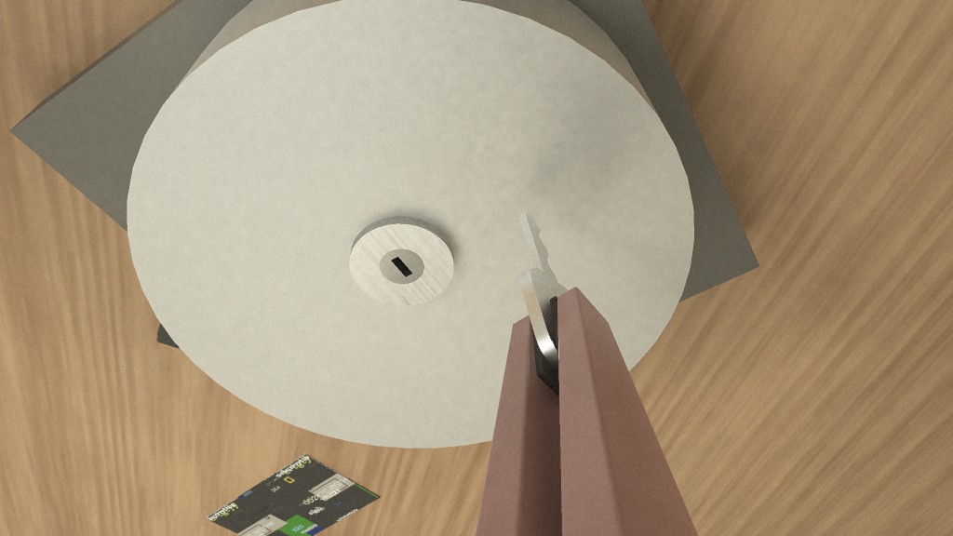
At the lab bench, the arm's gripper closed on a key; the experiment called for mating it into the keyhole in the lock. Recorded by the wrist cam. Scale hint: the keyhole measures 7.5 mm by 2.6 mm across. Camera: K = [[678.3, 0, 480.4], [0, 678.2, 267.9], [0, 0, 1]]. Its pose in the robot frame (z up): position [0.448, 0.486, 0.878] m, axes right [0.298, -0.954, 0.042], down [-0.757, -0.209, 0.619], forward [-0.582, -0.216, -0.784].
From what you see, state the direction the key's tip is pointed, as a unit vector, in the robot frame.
[0.21, 0.24, -0.95]
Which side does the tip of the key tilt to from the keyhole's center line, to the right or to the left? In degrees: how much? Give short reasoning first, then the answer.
Tip at [526, 213]
20 mm back along its center line: [545, 272]
If it were straight, that would be at [534, 258]
The difference has a component of 12.8 px to the right
At about 3.99 px/mm, that's 12.8 / 3.99 = 3.2 mm
Its back end leans asin(3.2 / 20) = 9° that way, so its tip points to the left
So: Left, 9°
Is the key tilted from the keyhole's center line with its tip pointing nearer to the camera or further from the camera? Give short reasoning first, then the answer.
Tip at [526, 213]
20 mm back along its center line: [545, 272]
If it were straight, that would be at [534, 258]
The difference has a component of 16.9 px further from the camera
At about 3.15 px/mm, that's 16.9 / 3.15 = 5.4 mm
Its back end leans asin(5.4 / 20) = 16° that way, so its tip points nearer to the camera
So: Nearer
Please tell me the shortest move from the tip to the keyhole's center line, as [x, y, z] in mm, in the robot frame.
[-29.7, 27.6, 0.0]
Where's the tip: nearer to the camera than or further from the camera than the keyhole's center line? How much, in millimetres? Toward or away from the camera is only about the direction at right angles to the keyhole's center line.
Nearer, 19.8 mm
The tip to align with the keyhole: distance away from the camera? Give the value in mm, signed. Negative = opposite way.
19.8
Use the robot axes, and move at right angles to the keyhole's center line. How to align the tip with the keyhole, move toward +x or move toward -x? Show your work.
Move to the right ≈ -35.4 mm, along [0.31, -0.95, 0.00]
Move further from the camera ≈ 19.8 mm, along [-0.95, -0.31, 0.00]
x: -35.4 × 0.31 + 19.8 × -0.95 = -29.8 mm
So: -x
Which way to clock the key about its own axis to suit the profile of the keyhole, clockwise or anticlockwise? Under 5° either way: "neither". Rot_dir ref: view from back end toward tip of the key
Clockwise
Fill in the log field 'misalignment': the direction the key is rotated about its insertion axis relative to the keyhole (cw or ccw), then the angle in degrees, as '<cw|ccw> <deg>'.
ccw 7
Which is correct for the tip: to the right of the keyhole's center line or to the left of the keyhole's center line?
Right
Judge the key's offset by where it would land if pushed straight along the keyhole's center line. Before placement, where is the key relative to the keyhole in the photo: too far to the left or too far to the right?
It's too far to the right.
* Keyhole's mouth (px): [401, 266]
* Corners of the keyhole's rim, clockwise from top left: [390, 260], [398, 256], [412, 273], [405, 277]
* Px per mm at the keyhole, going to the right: 3.4
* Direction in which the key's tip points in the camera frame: [-0.20, -0.79, 0.57]
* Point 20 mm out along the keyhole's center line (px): [398, 312]
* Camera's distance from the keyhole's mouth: 19.9 cm
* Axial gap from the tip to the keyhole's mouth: 3.9 mm
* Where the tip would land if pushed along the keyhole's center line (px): [525, 205]
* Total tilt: 18°
